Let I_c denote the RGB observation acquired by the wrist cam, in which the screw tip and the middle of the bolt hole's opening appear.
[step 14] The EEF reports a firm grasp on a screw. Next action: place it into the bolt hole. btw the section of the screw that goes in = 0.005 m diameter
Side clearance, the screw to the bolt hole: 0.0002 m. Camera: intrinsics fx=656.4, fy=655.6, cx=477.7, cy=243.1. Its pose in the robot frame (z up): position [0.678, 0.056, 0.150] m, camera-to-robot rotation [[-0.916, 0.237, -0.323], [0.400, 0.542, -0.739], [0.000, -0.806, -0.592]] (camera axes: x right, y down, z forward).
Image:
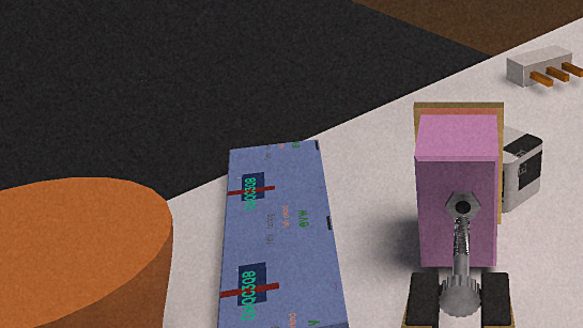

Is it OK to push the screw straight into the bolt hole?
Yes. It's lined up and straight, so slide it straight in.
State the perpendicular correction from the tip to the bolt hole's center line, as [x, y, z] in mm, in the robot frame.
[0.0, 0.0, 0.0]
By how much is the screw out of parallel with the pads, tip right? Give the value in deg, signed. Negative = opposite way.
0.0
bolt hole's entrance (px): (462, 207)
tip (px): (462, 221)
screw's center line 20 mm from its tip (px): (461, 259)
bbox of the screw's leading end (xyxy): [455, 215, 469, 227]
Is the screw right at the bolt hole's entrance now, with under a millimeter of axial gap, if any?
no
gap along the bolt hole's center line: 8.4 mm
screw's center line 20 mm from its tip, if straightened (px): (461, 259)
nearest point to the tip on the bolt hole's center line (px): (462, 221)
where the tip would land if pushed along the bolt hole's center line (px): (462, 207)
